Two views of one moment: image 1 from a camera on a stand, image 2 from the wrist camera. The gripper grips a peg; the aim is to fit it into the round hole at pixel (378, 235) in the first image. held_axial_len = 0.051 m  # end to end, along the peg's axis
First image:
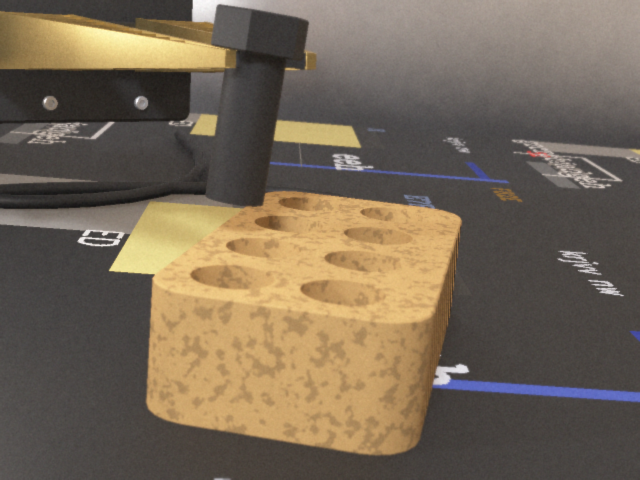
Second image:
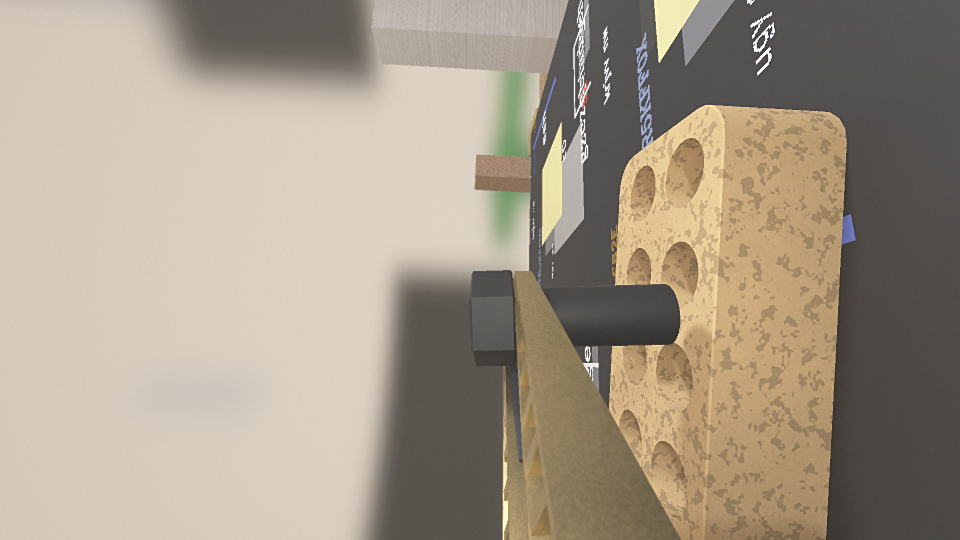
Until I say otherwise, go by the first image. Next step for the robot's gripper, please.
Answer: Tilt the peg's back end 5 degrees left and 4 degrees toward the camera, pivoting on its tip. Move the peg 41 mm right and 12 mm away from the camera. Then push it straight in.

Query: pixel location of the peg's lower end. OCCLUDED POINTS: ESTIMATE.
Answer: [234, 200]

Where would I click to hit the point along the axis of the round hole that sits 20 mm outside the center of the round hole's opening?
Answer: [385, 166]

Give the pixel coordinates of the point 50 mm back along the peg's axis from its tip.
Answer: [263, 15]

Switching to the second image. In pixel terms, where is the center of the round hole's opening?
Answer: [633, 356]

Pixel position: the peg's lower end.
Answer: [665, 314]

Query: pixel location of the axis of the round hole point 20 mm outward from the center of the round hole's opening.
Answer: [579, 354]

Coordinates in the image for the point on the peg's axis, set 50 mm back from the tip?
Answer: [476, 318]

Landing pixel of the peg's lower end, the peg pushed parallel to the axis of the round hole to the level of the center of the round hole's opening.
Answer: [700, 315]

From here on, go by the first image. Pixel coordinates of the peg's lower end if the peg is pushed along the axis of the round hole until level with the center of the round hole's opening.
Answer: [232, 233]

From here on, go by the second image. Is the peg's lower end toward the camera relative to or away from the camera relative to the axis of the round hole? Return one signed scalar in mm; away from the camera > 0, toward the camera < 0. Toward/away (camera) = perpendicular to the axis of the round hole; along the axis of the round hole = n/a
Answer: -40

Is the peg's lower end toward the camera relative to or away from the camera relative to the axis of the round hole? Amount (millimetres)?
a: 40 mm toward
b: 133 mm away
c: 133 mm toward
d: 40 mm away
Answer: a
